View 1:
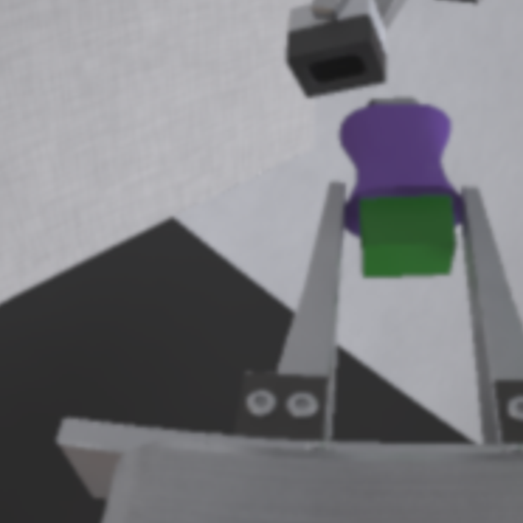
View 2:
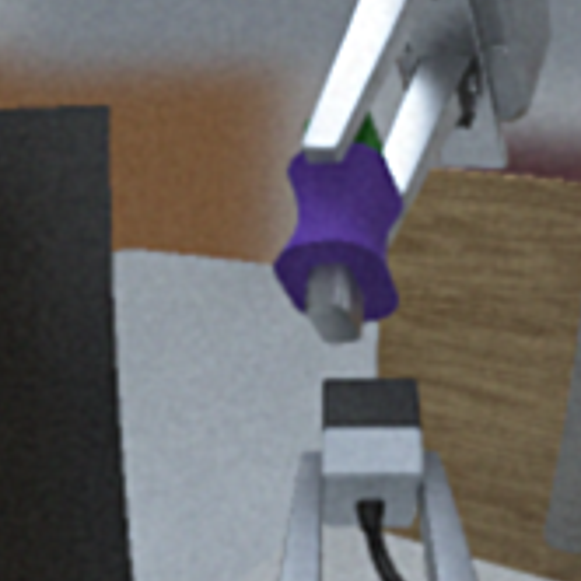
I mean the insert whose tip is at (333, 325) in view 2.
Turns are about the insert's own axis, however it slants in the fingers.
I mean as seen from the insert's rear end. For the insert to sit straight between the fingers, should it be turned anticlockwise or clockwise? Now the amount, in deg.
0°
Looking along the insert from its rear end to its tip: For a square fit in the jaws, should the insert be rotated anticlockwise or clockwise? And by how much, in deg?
0°
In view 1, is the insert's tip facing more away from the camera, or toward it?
Away
